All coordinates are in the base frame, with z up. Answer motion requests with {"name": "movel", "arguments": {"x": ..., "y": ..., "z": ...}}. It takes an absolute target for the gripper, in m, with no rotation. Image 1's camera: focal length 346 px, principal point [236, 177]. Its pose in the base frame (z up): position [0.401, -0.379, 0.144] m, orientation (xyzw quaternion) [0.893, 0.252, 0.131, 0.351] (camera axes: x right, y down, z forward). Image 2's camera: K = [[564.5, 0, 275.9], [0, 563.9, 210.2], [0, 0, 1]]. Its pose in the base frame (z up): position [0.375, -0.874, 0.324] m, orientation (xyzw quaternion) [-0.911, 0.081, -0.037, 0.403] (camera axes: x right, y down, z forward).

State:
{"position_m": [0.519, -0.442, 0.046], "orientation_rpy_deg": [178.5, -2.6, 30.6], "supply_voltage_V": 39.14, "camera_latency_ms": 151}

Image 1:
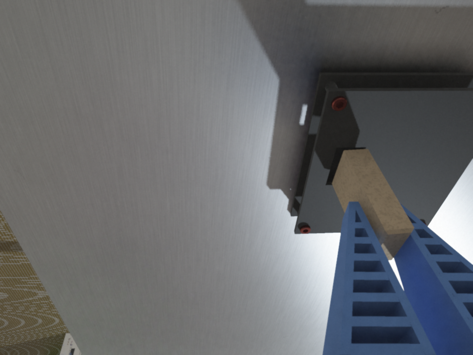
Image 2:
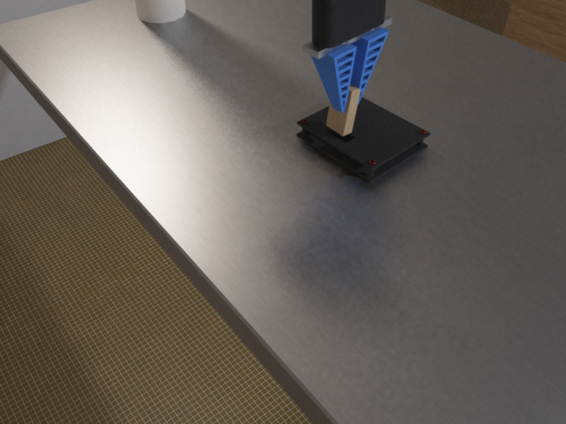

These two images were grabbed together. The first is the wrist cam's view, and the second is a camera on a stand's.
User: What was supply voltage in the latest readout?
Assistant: 39.14 V
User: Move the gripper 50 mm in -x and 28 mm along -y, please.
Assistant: {"name": "movel", "arguments": {"x": 0.469, "y": -0.470, "z": 0.046}}
